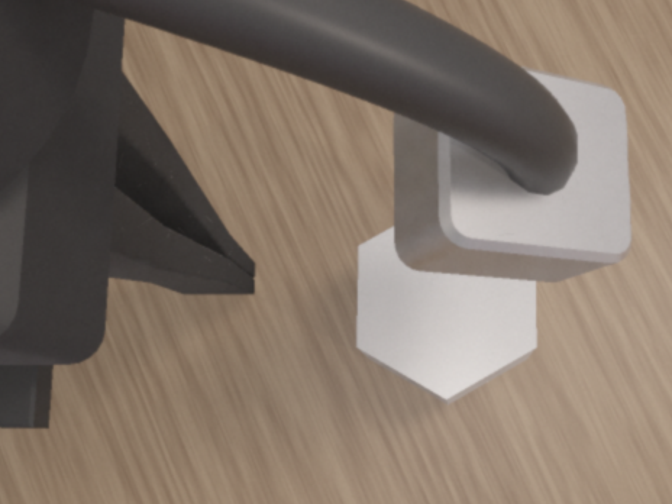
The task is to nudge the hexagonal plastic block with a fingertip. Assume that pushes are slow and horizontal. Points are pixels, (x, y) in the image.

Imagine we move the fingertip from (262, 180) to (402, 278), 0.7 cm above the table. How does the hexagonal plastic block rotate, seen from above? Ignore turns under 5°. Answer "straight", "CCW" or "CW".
straight
